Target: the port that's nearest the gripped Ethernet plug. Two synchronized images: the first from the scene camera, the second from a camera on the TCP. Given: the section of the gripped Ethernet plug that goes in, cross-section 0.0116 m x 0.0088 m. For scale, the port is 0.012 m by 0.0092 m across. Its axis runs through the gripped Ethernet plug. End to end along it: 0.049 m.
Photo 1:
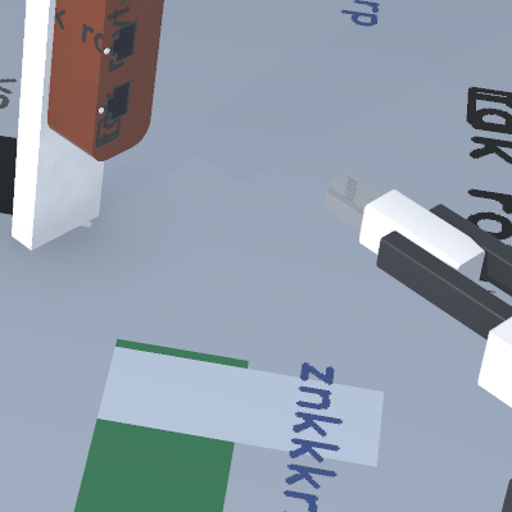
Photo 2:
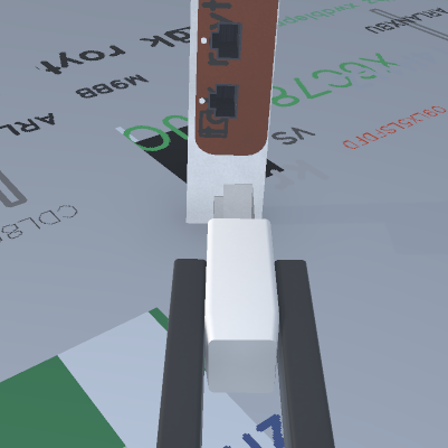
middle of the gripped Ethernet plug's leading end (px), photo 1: (337, 190)
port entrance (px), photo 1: (126, 41)
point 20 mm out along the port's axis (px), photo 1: (171, 70)
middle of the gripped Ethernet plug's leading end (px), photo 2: (237, 204)
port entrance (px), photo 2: (229, 41)
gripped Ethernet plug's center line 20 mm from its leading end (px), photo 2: (239, 259)
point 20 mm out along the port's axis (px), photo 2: (230, 64)
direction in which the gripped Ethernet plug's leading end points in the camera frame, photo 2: [0.00, -0.49, 0.87]
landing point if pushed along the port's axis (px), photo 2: (229, 56)
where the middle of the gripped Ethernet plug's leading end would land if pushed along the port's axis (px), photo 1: (125, 55)

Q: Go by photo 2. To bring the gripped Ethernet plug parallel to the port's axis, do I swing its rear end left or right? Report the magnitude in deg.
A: right, 0.9 degrees

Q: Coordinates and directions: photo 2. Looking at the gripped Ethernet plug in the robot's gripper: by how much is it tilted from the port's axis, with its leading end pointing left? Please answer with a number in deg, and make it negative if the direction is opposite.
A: -0.9

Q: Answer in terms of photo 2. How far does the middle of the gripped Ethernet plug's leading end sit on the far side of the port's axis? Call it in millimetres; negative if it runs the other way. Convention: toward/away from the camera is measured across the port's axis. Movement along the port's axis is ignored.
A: +5

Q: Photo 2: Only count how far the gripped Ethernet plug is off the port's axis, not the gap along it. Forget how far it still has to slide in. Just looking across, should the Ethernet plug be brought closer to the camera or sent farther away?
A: closer

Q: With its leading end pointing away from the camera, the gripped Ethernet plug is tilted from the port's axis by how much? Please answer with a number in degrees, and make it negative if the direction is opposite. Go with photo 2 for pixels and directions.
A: +0.1

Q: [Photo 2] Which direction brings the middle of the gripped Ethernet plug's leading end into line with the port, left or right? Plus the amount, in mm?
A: 0 mm

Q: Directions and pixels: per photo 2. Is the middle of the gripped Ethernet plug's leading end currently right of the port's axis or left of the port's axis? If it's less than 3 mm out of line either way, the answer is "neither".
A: neither
